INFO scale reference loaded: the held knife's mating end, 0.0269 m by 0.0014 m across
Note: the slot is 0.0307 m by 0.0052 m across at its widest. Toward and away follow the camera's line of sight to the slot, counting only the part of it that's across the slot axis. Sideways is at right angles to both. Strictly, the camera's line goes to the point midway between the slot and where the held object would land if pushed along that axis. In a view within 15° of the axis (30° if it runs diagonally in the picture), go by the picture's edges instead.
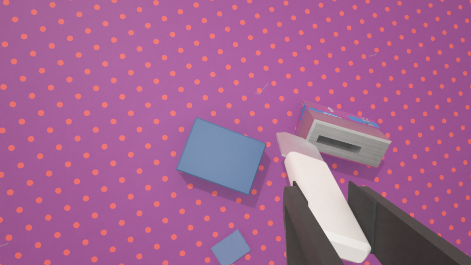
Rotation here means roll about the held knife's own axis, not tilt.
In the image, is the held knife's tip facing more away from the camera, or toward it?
Away
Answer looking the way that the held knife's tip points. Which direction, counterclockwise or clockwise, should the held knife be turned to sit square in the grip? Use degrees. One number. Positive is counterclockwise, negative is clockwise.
21
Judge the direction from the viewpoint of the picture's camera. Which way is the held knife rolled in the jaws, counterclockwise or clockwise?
Clockwise
